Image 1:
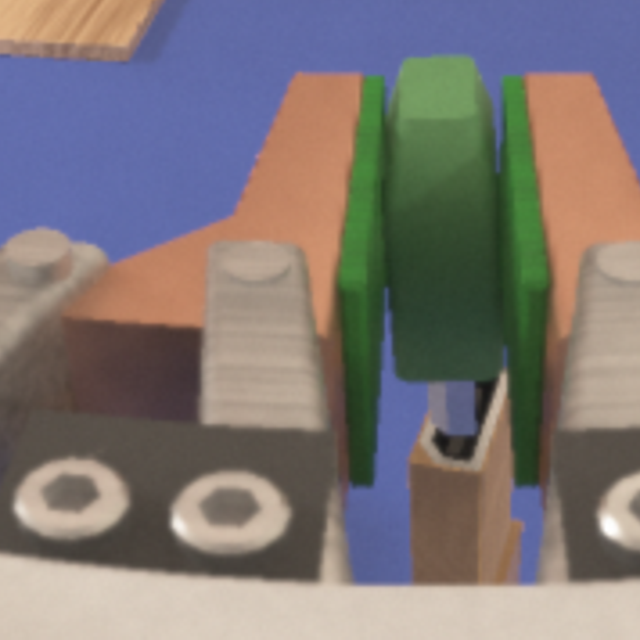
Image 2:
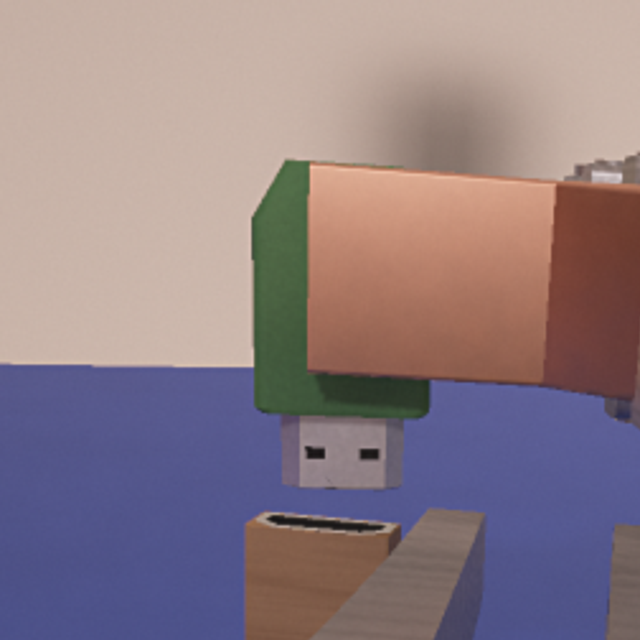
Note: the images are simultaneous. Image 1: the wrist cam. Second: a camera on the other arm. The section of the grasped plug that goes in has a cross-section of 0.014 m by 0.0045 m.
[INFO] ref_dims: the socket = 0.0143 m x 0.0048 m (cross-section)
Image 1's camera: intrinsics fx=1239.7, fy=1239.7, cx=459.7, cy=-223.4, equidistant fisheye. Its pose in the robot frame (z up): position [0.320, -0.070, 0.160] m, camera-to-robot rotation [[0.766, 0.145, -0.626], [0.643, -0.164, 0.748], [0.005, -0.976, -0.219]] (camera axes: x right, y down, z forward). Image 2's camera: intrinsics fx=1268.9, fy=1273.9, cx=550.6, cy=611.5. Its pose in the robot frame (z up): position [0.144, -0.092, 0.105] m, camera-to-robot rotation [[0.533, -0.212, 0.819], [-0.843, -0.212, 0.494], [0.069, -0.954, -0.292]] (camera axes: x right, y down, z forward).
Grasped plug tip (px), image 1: (452, 391)
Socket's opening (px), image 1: (464, 414)
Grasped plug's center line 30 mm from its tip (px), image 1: (440, 141)
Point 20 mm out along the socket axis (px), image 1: (466, 265)
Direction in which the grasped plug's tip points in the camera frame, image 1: [0.03, 0.98, 0.21]
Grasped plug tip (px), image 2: (342, 485)
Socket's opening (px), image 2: (324, 524)
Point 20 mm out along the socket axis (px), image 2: (327, 354)
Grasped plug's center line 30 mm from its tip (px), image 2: (344, 218)
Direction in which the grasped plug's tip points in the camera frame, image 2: [-0.06, 0.94, 0.33]
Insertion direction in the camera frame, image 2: [-0.07, 0.95, 0.29]
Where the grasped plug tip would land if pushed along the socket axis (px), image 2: (341, 527)
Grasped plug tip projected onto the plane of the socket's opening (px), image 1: (452, 427)

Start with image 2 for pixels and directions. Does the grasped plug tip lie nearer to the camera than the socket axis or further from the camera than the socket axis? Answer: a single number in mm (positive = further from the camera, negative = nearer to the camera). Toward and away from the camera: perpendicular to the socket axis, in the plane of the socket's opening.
-1.4

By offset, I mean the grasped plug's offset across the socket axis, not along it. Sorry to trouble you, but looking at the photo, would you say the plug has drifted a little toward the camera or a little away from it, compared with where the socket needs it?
toward

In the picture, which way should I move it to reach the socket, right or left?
left

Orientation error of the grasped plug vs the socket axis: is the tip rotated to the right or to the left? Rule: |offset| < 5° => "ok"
ok

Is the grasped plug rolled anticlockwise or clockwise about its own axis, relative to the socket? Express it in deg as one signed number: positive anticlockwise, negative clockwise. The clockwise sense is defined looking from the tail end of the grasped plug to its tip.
14

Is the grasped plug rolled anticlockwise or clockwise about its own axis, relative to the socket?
Anticlockwise

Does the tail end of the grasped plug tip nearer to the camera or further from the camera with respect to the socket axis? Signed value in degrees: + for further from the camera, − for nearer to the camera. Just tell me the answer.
-2
